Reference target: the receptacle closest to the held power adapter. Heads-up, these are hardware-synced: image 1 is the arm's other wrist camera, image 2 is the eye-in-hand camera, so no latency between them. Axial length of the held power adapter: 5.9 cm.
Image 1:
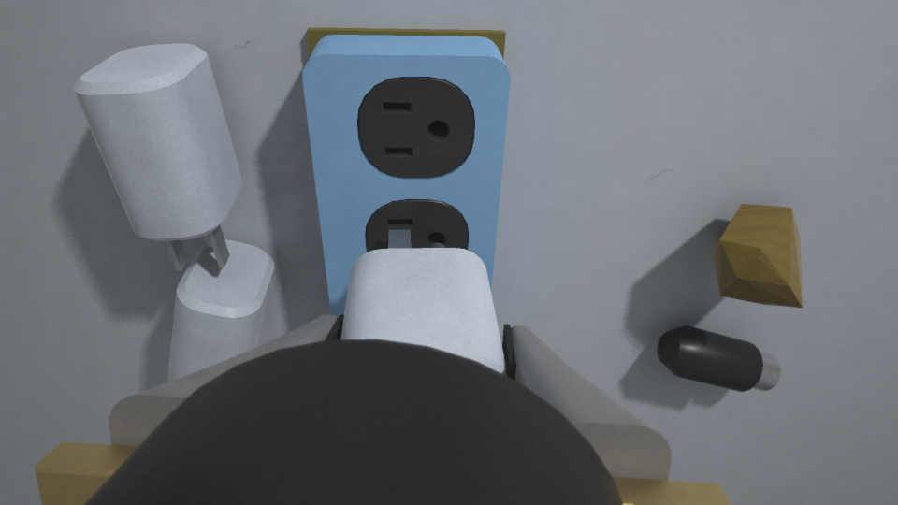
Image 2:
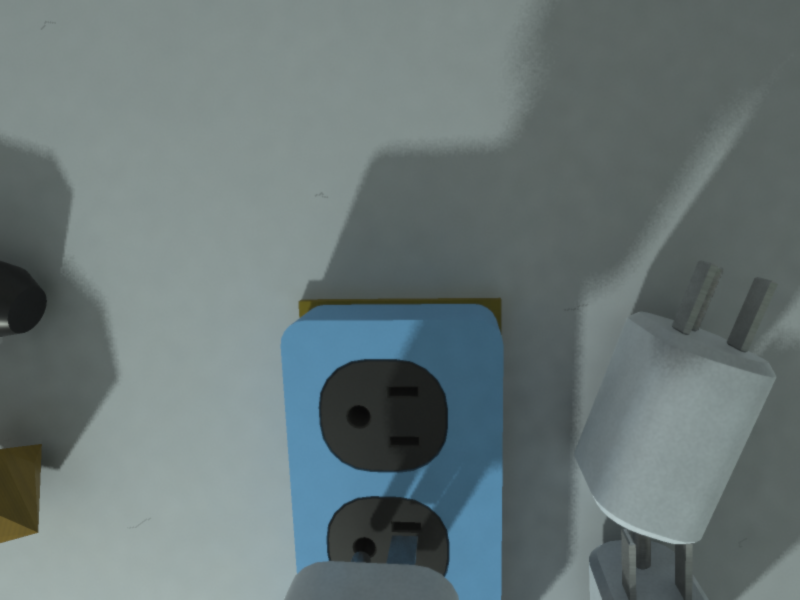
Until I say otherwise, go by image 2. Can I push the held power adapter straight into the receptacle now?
Yes. It's lined up and straight, so guide it straight in.
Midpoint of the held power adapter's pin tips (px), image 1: (417, 248)
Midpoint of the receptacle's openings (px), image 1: (417, 241)
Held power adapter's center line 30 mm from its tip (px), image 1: (419, 314)
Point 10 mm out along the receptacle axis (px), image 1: (417, 260)
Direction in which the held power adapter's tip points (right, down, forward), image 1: [-0.07, -0.57, 0.82]
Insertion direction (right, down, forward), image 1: [-0.06, -0.57, 0.82]
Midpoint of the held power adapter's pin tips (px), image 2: (385, 559)
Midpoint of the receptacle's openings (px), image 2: (387, 548)
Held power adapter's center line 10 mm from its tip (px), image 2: (379, 588)
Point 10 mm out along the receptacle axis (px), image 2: (382, 575)
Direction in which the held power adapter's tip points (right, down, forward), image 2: [0.11, -0.19, 0.98]
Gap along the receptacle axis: 4.2 mm
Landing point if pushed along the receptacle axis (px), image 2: (387, 549)
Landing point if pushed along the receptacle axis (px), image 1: (417, 240)
